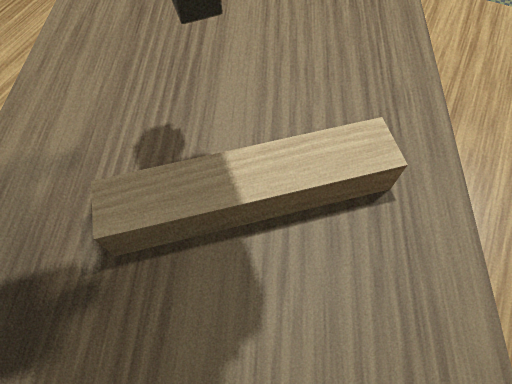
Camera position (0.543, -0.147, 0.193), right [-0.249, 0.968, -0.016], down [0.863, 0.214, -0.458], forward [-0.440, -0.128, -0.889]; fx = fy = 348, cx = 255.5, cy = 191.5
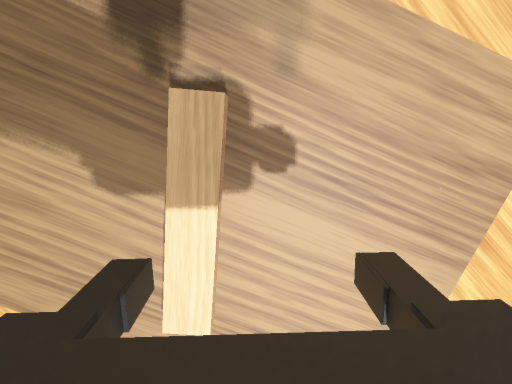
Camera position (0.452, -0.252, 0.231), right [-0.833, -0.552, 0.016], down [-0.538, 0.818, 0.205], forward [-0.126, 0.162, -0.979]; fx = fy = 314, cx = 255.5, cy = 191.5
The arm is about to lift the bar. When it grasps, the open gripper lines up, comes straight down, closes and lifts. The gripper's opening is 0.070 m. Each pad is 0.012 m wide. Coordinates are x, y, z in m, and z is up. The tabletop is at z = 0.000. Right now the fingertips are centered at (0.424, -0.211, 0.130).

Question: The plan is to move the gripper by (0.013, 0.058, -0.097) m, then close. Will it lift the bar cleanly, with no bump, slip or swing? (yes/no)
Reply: no

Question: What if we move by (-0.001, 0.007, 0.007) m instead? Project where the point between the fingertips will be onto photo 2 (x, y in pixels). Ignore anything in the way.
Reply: (245, 298)

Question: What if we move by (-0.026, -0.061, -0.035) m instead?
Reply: (380, 155)
